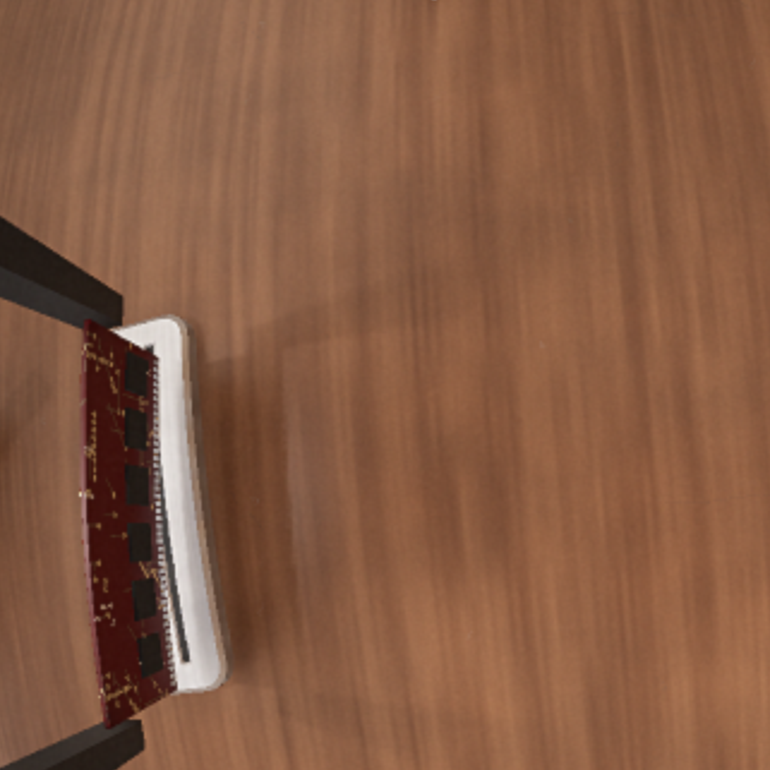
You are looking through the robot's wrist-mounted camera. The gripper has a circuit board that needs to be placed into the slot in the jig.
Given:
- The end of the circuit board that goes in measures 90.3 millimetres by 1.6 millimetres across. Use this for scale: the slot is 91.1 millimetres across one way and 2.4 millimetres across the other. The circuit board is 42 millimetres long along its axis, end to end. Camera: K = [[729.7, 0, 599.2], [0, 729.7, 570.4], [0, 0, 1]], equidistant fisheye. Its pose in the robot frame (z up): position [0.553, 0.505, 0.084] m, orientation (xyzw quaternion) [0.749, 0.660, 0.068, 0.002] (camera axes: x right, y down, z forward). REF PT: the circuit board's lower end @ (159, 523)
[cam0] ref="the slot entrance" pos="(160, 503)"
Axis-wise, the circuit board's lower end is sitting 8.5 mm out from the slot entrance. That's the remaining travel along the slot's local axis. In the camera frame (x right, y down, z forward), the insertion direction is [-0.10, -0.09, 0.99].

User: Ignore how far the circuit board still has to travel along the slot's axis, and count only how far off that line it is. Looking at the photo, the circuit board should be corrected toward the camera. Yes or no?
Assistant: No
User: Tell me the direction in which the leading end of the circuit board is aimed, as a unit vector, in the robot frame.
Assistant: [0.02, -0.08, -1.00]
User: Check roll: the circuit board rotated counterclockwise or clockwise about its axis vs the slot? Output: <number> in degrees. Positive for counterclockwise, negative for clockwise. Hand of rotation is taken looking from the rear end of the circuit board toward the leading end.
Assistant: -4.1
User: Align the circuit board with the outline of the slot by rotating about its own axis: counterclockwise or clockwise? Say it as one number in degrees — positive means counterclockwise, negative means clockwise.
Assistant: 4.1
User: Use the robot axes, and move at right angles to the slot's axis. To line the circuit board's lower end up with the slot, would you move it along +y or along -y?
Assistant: -y
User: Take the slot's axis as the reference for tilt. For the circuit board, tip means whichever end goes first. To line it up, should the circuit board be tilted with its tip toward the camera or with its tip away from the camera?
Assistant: Tilt it 4.4° with its tip toward the camera.
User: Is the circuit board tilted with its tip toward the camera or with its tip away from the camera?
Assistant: It's tilted 4.4° with its tip away from the camera.
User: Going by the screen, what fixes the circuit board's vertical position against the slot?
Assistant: Bring it higher
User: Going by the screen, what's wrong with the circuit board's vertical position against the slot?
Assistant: It's low
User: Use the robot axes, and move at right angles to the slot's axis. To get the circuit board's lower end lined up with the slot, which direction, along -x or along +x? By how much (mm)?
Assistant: -x, 6 mm
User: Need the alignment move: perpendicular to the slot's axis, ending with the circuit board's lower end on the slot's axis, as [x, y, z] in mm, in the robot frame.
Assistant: [-5.9, -3.4, 0.0]
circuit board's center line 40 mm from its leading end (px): (89, 522)
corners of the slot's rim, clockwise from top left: (145, 351), (152, 349), (188, 657), (181, 658)
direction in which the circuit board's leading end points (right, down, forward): [-0.18, -0.06, 0.98]
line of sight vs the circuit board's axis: 24.4°
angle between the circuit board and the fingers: 6.9°
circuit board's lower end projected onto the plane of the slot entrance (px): (173, 522)
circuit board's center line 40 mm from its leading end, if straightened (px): (78, 529)
